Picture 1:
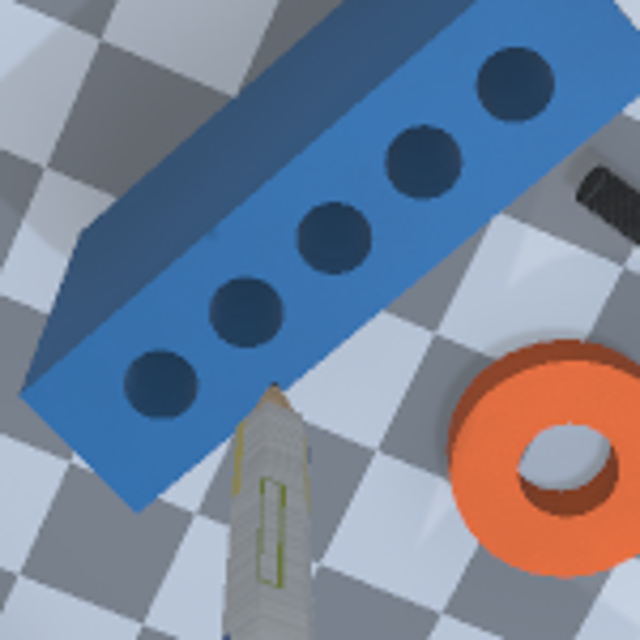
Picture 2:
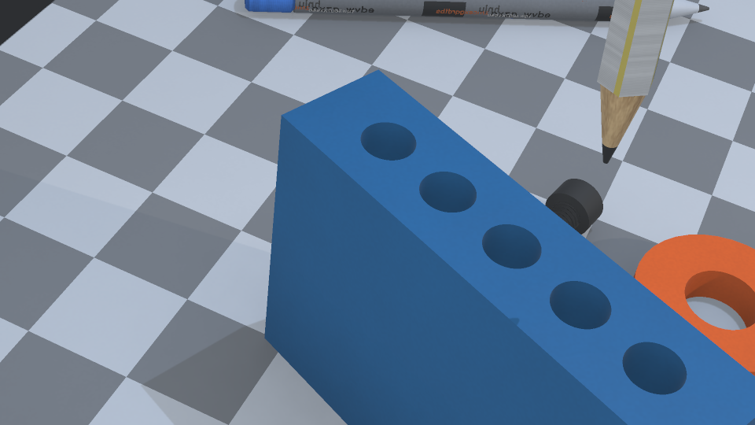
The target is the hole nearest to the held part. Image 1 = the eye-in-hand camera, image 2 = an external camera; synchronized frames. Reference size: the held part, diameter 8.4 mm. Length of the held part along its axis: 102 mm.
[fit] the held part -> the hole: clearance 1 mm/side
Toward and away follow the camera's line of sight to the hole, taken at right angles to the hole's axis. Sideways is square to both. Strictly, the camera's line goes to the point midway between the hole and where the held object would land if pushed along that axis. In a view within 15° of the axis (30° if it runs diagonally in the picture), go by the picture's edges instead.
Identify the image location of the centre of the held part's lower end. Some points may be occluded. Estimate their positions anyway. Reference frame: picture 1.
(274, 385)

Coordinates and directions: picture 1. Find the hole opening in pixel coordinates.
(246, 312)

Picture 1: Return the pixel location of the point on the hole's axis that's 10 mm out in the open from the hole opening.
(243, 342)

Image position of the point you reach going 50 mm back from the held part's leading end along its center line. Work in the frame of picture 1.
(269, 586)

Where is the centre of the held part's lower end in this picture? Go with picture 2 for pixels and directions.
(605, 161)

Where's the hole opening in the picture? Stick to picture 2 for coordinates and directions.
(580, 304)

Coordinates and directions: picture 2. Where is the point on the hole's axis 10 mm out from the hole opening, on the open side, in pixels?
(595, 264)

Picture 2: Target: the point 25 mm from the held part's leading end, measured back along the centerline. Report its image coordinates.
(638, 25)

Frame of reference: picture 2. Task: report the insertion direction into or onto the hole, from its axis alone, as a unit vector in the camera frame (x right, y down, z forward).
[-0.11, 0.69, 0.71]

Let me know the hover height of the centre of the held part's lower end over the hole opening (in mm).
27.9 mm

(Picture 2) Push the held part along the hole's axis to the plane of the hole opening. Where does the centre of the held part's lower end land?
(564, 283)

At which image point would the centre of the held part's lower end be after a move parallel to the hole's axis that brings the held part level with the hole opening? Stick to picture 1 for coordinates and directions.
(278, 296)

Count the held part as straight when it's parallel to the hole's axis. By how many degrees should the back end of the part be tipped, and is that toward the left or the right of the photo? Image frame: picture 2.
4°, toward the right.

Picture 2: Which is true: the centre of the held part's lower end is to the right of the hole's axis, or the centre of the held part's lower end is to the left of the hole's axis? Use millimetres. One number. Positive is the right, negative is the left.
-3.7
